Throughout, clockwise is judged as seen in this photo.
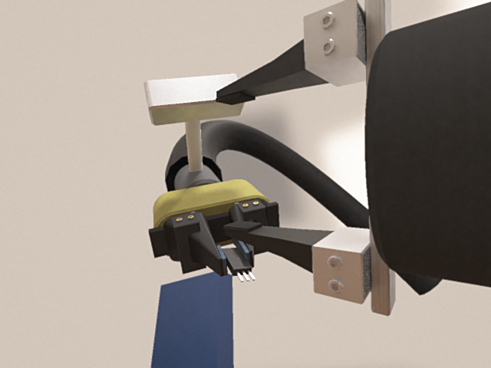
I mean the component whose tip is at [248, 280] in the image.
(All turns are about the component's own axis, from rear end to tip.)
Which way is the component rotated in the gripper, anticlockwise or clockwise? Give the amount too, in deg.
13° clockwise
